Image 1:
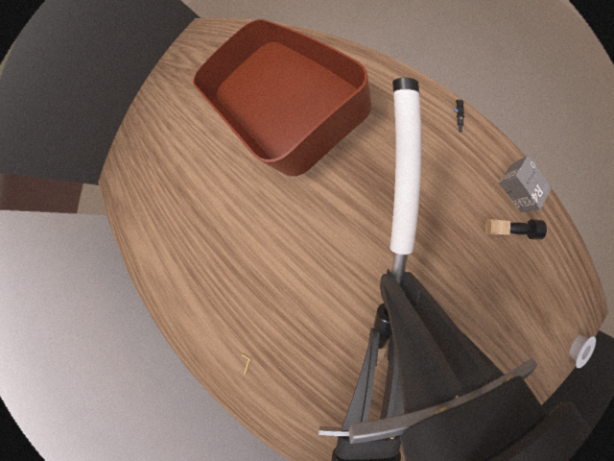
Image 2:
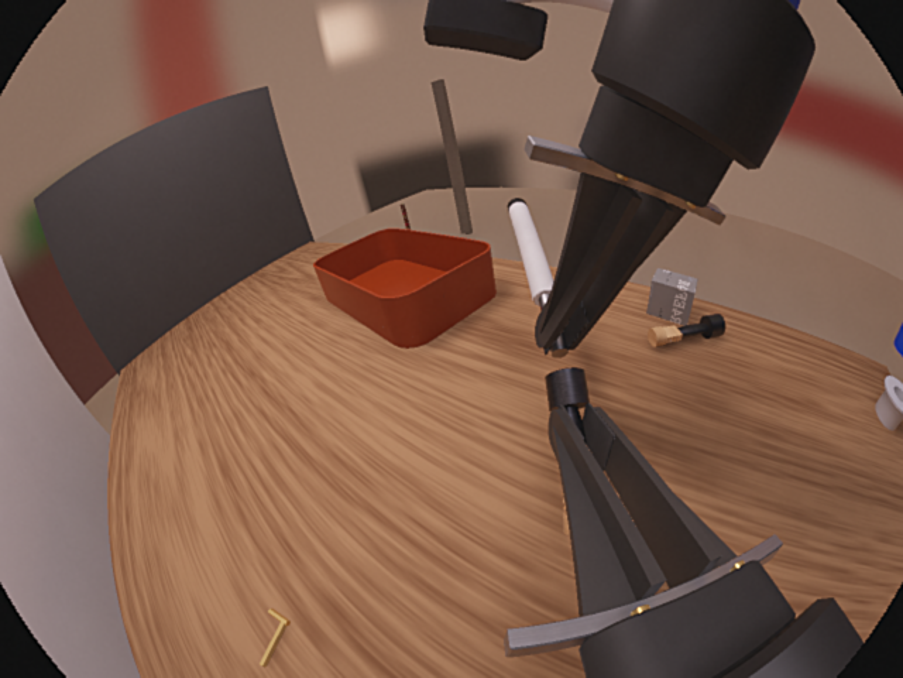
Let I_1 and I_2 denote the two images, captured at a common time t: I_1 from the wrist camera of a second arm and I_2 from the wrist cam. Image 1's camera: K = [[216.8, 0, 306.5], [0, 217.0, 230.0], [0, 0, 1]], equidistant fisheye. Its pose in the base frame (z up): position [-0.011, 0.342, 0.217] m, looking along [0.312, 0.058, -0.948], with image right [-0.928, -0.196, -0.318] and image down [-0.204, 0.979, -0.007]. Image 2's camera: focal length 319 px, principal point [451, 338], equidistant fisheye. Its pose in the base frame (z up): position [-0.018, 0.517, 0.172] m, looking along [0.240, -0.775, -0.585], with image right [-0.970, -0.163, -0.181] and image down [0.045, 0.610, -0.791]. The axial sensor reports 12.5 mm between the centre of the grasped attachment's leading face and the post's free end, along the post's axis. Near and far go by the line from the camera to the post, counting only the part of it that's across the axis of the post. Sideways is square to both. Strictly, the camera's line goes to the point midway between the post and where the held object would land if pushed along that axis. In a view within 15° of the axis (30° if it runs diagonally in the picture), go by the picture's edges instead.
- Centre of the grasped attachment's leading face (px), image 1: [390, 311]
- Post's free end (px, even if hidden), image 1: [393, 298]
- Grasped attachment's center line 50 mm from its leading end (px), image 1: [379, 345]
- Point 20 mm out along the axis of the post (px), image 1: [388, 318]
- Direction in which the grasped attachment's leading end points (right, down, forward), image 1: [-0.07, -0.87, -0.49]
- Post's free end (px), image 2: [559, 353]
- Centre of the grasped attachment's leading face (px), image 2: [564, 374]
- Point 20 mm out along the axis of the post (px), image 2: [567, 387]
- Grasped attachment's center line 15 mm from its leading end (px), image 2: [569, 402]
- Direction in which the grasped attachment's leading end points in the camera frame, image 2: [-0.04, -0.91, 0.41]
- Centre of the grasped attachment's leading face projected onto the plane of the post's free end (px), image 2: [560, 353]
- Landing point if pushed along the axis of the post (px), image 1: [393, 298]
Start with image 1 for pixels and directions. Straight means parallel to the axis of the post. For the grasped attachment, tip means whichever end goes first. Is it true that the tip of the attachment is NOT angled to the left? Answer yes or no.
yes
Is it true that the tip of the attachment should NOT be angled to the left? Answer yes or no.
no
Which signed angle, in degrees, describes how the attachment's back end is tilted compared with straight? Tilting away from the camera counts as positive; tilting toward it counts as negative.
+11°
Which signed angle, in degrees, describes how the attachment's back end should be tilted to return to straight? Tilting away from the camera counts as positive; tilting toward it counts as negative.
-11°
